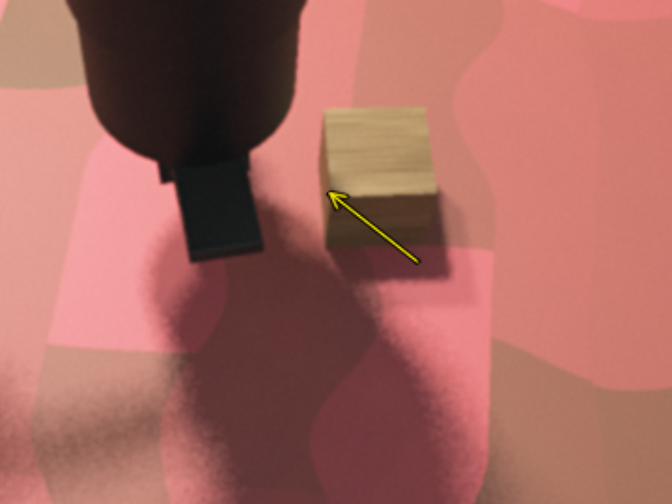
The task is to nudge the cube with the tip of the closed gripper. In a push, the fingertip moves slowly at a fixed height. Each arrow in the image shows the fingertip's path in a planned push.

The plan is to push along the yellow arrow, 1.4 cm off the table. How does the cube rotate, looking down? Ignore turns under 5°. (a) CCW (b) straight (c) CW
c

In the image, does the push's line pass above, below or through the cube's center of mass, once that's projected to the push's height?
Below it

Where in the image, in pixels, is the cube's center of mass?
(374, 177)

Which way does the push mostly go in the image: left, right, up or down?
left
